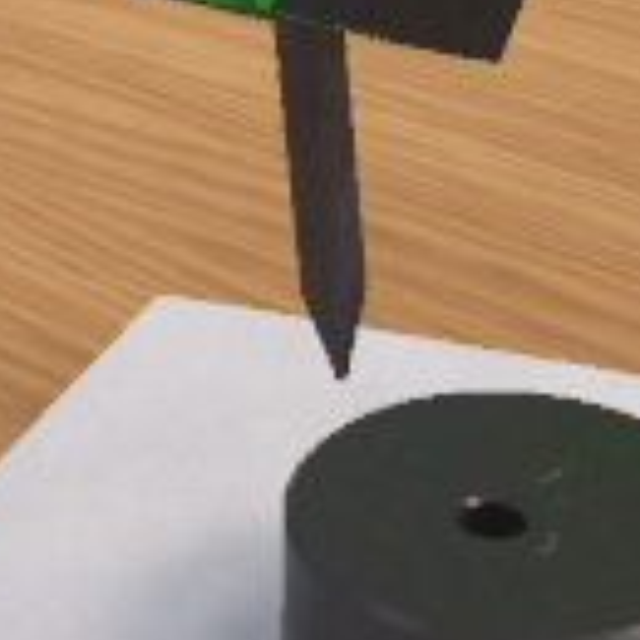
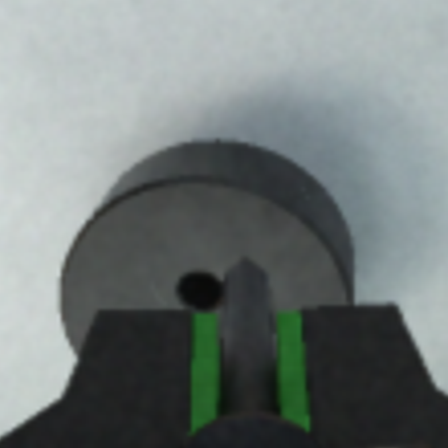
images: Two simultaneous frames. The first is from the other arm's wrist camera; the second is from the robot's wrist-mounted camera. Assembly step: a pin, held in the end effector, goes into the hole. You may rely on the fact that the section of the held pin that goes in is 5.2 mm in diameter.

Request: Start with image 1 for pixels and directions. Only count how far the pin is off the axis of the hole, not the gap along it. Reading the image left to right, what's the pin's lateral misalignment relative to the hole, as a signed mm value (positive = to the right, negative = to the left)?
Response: -12.9 mm
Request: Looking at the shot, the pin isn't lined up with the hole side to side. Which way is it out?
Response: Left
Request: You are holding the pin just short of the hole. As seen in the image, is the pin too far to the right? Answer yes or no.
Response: No
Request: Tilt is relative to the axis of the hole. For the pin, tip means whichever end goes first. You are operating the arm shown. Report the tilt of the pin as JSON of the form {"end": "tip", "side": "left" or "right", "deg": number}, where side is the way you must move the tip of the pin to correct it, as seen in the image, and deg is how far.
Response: {"end": "tip", "side": "left", "deg": 5.9}
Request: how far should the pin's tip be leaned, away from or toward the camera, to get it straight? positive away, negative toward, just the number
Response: +3.0°
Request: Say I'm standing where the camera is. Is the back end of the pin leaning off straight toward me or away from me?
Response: Away
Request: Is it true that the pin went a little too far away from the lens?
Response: No
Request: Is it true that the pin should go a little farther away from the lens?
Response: Yes
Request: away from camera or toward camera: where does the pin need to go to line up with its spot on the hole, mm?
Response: away from camera, 2.3 mm
